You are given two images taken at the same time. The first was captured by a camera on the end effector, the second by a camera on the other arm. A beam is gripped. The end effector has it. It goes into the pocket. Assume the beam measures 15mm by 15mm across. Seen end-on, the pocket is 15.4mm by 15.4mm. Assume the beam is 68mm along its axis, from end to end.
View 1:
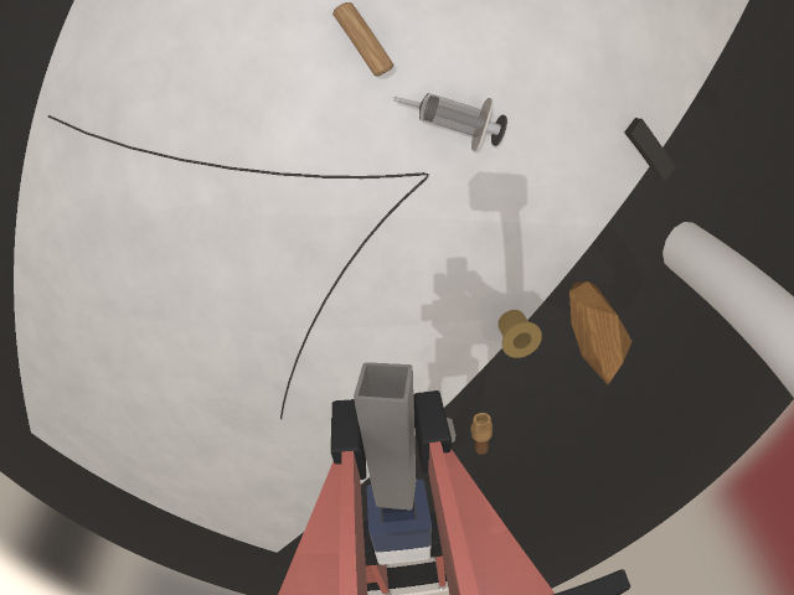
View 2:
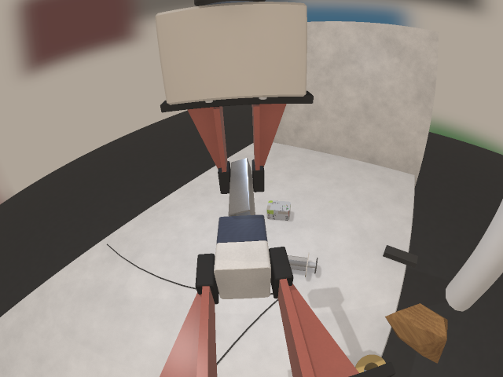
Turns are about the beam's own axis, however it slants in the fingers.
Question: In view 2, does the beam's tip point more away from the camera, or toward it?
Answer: toward
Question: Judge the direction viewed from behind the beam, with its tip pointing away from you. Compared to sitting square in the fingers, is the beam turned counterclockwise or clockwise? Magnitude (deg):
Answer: 13° clockwise
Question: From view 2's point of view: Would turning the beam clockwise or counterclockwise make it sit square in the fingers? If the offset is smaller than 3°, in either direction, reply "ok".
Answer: clockwise
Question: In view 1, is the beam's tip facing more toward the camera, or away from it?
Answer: away
